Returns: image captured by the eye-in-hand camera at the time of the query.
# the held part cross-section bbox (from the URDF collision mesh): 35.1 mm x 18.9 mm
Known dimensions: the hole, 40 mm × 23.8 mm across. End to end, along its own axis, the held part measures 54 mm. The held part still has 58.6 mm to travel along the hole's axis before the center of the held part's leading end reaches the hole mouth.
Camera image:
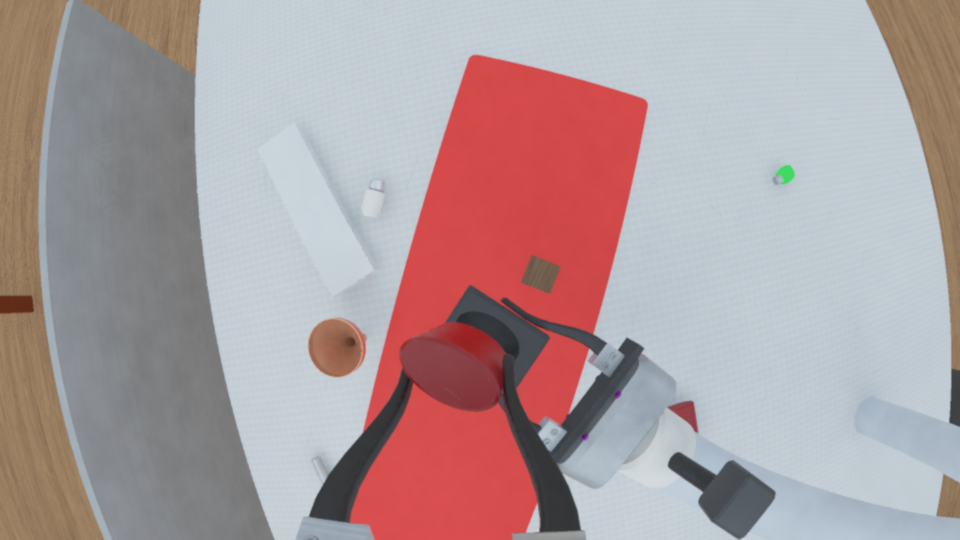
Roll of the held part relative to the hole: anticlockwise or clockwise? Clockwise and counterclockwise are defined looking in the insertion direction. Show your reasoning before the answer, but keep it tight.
Across its tip, its midline runs from (438, 331) to (504, 368)
Matched to the hole, that would run from (440, 329) to (502, 370)
So it's rolled about 4° anticlockwise
So: anticlockwise
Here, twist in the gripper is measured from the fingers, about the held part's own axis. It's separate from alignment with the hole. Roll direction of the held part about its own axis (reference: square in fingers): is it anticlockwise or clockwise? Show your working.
Across its tip, its midline runs from (438, 331) to (504, 368)
Square in the fingers, that would run from (434, 348) to (508, 350)
So it's rolled about 28° clockwise
So: clockwise
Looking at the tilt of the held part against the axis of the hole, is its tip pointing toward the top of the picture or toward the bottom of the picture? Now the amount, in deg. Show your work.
Tip at (471, 349)
50 mm back along its center line: (450, 372)
If it were straight, that would be at (458, 373)
The difference has a component of 0.7 px toward the top of the picture
At about 3.07 px/mm, that's 0.7 / 3.07 = 0.2 mm
Its rear end leans asin(0.2 / 50) = 0° that way
So: 0°
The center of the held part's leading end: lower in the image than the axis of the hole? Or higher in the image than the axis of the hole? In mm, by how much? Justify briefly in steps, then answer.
Tip at (471, 349), hole at (487, 337)
Gap along the axis ≈ 58.6 mm
Pushed straight in, it lands at (479, 333)
Its miss has a component of 4.1 px toward the top of the picture
Scale that way ≈ 1.78 px/mm
Offset = 4.1 / 1.78 = 2.3 mm
So: 2.3 mm higher
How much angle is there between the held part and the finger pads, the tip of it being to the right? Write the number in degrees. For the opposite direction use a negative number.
5
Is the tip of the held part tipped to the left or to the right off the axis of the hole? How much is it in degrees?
3° right
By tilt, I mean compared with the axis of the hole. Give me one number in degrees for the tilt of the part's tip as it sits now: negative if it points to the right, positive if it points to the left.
-3°
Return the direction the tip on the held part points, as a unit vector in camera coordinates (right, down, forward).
[0.11, 0.03, 0.99]
